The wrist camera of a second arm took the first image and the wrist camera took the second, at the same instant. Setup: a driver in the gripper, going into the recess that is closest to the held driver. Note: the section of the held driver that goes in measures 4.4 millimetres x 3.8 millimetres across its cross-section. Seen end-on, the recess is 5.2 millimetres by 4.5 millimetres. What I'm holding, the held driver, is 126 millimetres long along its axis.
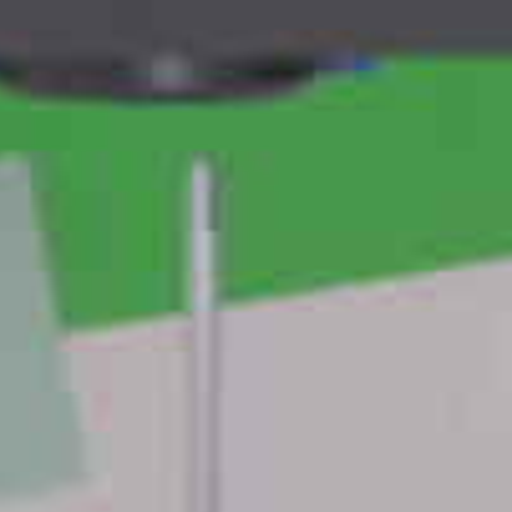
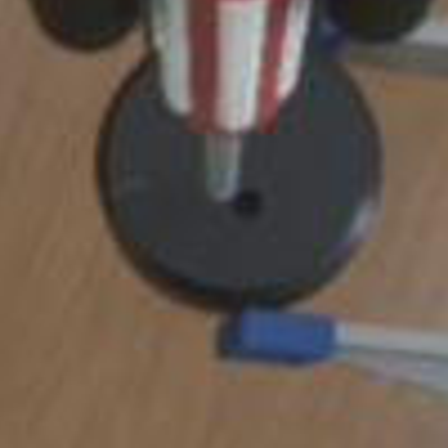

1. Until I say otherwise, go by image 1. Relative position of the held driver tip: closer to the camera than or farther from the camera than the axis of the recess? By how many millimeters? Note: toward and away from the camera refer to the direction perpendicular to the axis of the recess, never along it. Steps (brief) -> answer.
Tip at (201, 159), recess at (204, 91)
Gap along the axis ≈ 9.9 mm
Pushed straight in, it lands at (201, 89)
Its miss has a component of 2.7 px farther from the camera
Scale that way ≈ 0.64 px/mm
Offset = 2.7 / 0.64 = 4.2 mm
Answer: Farther, 4.2 mm
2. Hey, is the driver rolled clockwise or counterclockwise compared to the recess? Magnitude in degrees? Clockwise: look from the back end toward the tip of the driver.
Hard to tell from this view: somewhere between 23 degrees clockwise and 14 degrees counterclockwise. A closer look or another angle would help.
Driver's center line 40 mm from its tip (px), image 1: (202, 437)
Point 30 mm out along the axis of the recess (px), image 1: (202, 308)
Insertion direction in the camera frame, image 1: [0.01, -0.99, -0.10]
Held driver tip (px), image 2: (221, 187)
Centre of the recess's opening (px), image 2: (248, 204)
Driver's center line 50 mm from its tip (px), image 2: (224, 111)
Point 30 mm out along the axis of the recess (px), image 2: (251, 162)
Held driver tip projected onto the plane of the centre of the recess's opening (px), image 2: (221, 200)
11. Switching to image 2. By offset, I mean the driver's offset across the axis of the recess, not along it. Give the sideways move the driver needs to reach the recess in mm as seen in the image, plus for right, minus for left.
+4.2 mm
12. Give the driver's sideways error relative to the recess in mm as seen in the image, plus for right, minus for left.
-4.2 mm
